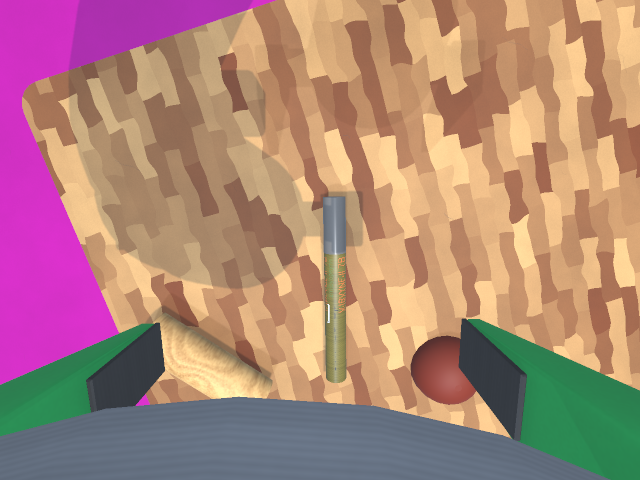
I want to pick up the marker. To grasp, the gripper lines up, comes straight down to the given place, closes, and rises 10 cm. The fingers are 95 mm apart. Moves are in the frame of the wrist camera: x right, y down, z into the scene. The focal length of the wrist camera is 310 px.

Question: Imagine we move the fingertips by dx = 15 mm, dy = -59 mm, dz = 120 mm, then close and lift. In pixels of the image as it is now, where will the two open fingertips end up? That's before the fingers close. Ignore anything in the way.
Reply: (269, 204) and (403, 202)

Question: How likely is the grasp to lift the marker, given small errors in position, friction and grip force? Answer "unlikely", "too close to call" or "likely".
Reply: too close to call
